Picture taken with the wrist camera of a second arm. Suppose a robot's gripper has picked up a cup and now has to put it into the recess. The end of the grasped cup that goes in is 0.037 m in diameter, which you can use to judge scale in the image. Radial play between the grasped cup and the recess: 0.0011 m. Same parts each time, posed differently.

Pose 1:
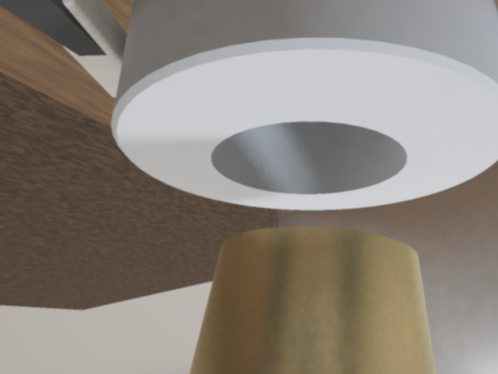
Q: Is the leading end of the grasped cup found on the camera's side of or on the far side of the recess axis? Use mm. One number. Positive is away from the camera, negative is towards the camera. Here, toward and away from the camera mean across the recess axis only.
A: 2
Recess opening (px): (309, 164)
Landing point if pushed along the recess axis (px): (318, 167)
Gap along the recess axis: 18 mm

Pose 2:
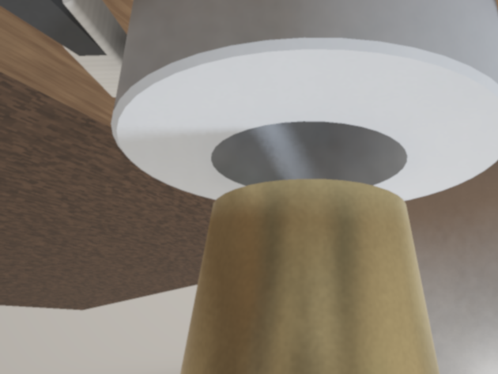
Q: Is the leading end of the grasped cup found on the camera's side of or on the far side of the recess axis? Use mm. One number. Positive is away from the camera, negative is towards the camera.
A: 0
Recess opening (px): (309, 164)
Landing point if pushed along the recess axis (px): (309, 164)
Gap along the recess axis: 10 mm

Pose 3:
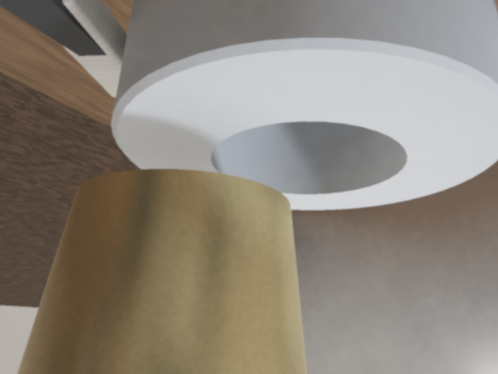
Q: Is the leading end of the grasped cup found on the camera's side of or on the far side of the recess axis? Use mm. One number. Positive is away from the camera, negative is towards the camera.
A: -4
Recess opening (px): (309, 164)
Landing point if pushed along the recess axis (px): (193, 151)
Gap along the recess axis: 11 mm

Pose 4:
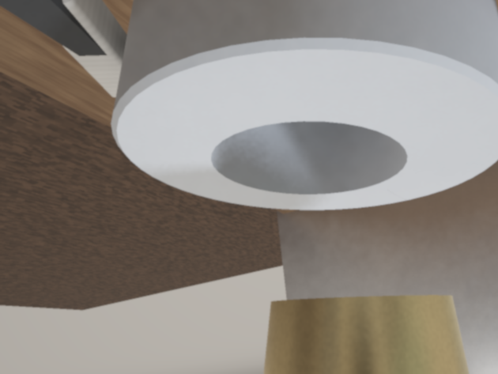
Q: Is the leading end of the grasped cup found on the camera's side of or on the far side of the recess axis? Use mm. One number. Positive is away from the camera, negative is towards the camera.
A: 14
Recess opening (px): (309, 164)
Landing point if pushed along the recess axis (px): (355, 186)
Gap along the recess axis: 25 mm

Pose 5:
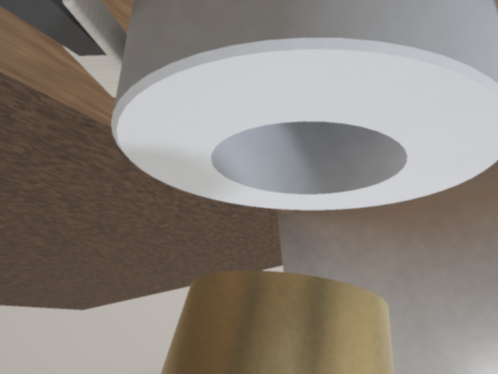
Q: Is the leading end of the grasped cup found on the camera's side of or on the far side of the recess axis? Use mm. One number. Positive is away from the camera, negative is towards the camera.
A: 4
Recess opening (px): (309, 164)
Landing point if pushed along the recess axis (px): (291, 172)
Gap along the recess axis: 26 mm

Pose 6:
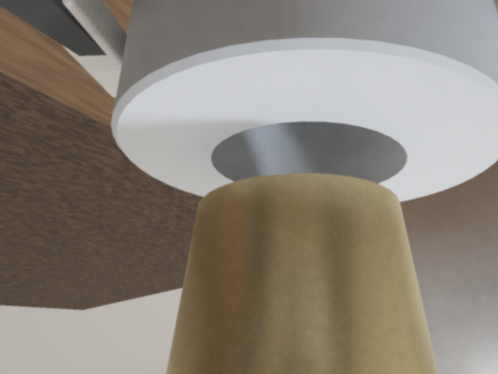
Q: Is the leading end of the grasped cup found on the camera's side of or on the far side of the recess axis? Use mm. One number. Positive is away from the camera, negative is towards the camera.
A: -4
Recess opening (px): (309, 164)
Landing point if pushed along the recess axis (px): (300, 157)
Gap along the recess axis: 11 mm

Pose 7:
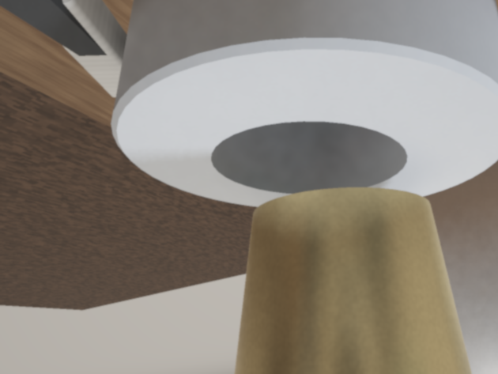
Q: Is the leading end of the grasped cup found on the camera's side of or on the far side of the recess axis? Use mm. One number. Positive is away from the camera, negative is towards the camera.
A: 9
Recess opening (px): (309, 164)
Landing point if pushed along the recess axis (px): (340, 178)
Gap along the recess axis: 8 mm

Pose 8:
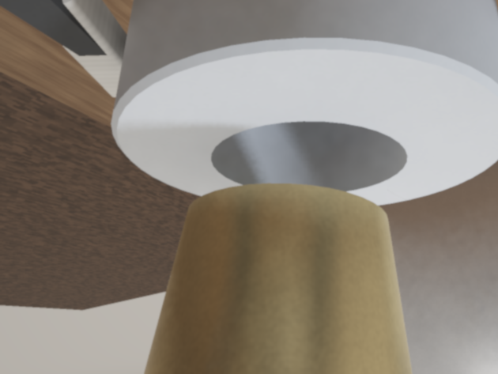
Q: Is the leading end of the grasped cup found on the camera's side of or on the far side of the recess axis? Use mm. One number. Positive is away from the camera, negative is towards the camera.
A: -2
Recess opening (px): (309, 164)
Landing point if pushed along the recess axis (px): (289, 159)
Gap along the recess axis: 12 mm
